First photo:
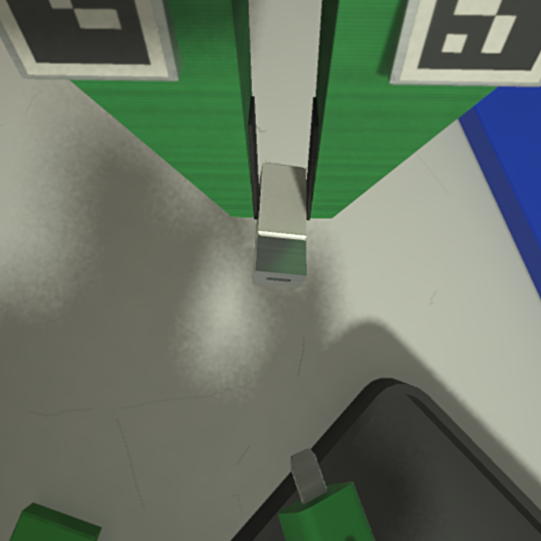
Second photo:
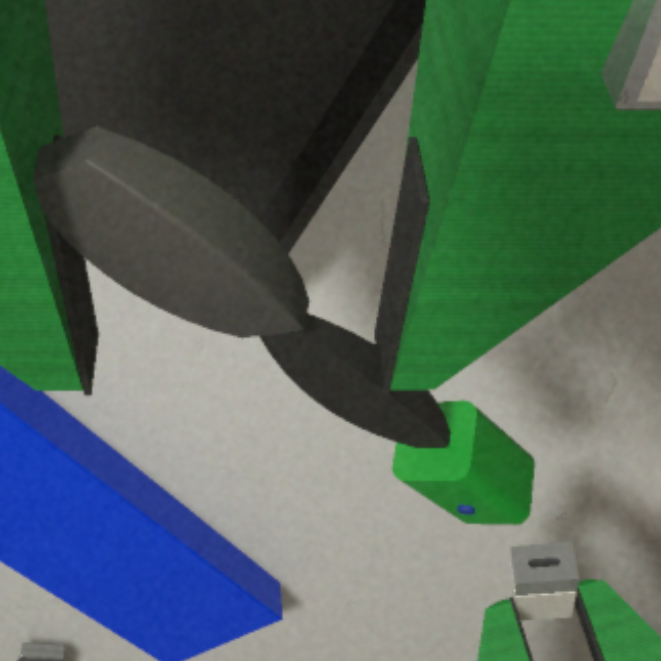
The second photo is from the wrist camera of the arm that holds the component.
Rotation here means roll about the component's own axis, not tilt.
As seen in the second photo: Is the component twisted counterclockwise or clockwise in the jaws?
Clockwise
